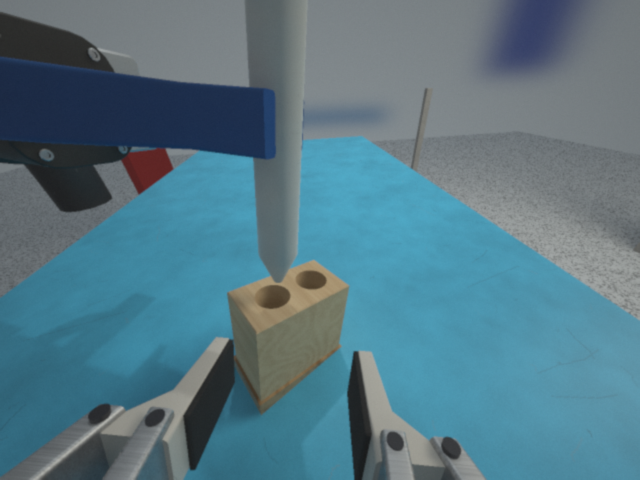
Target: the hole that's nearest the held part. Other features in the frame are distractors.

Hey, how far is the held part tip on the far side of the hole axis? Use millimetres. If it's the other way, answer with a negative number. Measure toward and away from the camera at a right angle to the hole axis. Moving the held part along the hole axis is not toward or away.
-1.6
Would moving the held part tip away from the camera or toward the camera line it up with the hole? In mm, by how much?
Away, 1.6 mm
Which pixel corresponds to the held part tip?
(278, 280)
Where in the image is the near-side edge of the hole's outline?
(272, 308)
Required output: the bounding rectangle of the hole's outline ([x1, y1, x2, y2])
[254, 284, 290, 308]
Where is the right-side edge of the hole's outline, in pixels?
(290, 295)
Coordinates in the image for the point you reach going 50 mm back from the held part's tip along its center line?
(277, 184)
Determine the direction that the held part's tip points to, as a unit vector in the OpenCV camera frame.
[-0.08, 0.87, 0.48]
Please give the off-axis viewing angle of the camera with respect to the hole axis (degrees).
49°
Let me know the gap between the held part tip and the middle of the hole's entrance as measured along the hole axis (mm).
11.9 mm
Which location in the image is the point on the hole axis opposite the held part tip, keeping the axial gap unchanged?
(272, 278)
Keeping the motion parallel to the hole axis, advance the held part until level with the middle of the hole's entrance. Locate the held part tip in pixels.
(278, 297)
